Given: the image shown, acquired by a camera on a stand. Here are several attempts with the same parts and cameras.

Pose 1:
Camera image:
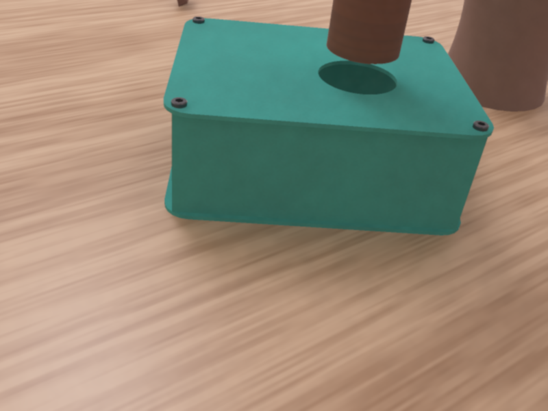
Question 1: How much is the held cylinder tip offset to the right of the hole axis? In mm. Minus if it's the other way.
0.0

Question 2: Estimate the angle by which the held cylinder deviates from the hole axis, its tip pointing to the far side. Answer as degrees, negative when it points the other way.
0

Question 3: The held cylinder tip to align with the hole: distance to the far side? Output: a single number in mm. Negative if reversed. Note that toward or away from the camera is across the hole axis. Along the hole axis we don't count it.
0.0

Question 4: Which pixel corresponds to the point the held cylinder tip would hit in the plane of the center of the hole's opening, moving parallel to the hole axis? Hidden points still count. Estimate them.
(357, 76)

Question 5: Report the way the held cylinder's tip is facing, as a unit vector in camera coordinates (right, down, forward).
[-0.09, 0.81, 0.58]

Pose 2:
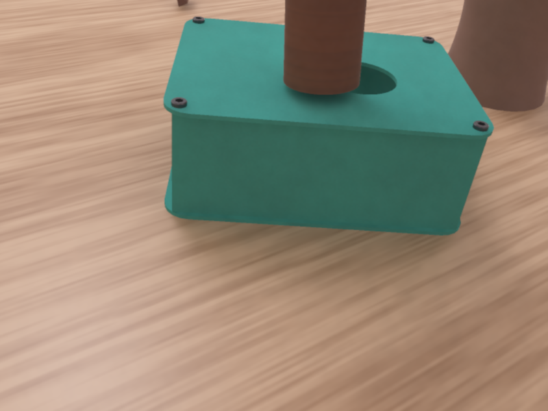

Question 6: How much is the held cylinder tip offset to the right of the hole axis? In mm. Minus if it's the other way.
-12.5

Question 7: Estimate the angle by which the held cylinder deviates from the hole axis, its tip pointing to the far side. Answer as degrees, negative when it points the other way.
-4

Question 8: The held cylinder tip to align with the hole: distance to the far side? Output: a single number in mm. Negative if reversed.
15.7

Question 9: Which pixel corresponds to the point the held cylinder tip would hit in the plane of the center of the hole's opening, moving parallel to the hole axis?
(320, 89)

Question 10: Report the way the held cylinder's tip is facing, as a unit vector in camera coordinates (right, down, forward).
[-0.01, 0.86, 0.51]

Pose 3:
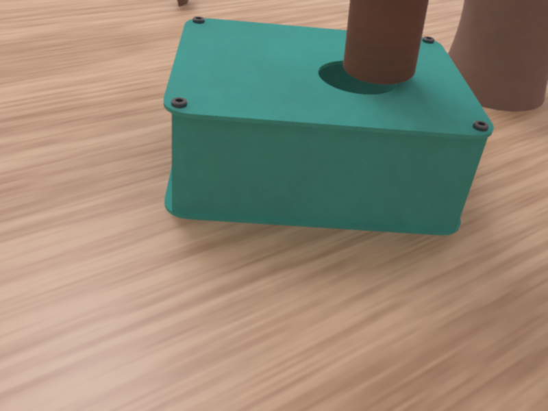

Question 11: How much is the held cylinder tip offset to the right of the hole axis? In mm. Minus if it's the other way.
7.0

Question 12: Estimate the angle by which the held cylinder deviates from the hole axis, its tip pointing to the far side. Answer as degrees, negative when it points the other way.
5

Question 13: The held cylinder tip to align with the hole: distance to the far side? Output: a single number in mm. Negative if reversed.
-2.3

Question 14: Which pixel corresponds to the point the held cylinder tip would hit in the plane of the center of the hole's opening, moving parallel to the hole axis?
(376, 77)

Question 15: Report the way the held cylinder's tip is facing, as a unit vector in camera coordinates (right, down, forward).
[-0.02, 0.77, 0.64]

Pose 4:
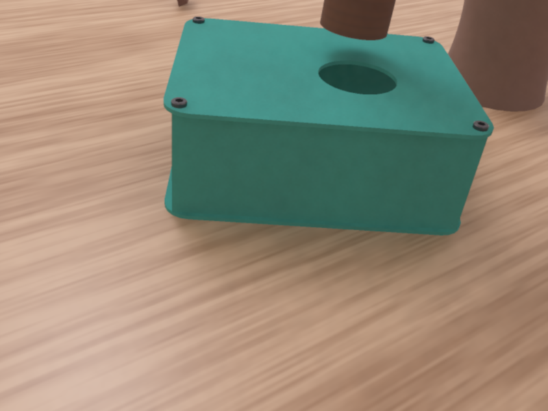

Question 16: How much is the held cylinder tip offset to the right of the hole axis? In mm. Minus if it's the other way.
-4.8

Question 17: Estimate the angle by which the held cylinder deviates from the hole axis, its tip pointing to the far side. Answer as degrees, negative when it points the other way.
-3

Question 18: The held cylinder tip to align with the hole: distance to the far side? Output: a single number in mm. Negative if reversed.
-20.0

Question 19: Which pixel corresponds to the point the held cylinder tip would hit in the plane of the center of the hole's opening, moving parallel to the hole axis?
(348, 54)

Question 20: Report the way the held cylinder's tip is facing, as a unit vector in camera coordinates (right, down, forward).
[-0.14, 0.83, 0.55]

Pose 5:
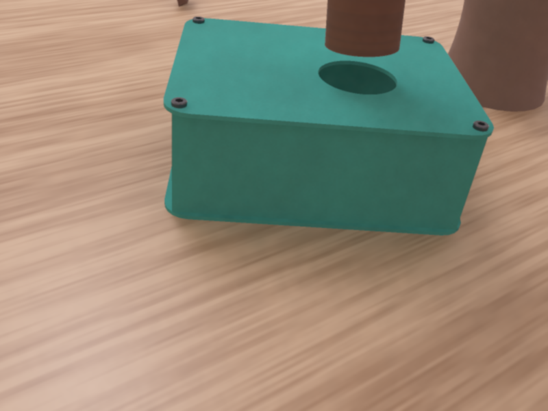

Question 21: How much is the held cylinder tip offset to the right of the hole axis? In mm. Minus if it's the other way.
-0.5

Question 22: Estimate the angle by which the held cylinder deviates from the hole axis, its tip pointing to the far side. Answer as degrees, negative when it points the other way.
-4

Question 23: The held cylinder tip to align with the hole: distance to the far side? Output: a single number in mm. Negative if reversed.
2.0

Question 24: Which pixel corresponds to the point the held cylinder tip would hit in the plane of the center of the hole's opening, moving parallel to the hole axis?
(355, 78)

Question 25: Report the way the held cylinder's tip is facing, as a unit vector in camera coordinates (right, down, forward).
[-0.02, 0.86, 0.51]

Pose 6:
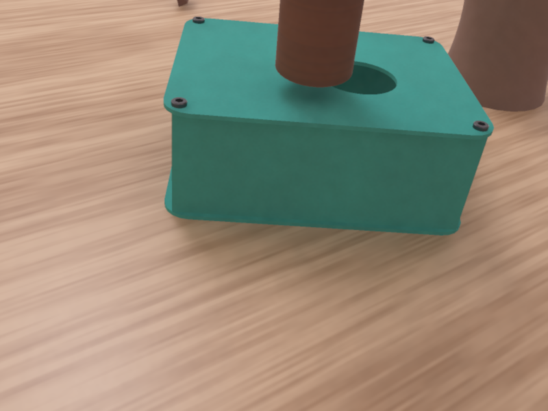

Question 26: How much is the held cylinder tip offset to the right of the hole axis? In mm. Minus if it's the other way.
-15.8

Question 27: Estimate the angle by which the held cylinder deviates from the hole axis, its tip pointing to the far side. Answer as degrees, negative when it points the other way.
5

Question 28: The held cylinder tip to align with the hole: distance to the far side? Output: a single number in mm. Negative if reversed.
17.1

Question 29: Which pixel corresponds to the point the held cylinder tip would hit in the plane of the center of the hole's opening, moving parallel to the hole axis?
(310, 89)

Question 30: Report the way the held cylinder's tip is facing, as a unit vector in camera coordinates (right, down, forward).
[-0.06, 0.76, 0.65]
